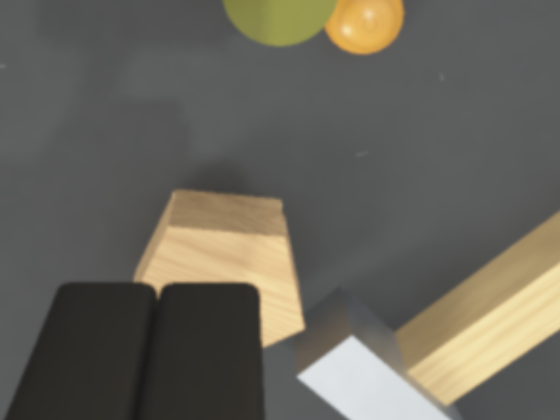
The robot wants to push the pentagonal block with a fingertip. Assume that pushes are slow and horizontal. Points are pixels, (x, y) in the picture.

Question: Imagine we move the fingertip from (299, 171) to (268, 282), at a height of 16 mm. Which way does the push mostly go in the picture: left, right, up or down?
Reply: down

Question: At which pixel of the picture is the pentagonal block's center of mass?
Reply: (219, 275)

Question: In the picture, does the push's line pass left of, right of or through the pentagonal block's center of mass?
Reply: Right of it

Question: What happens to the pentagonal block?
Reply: It slides, and turns clockwise by about 25° (seen from above).
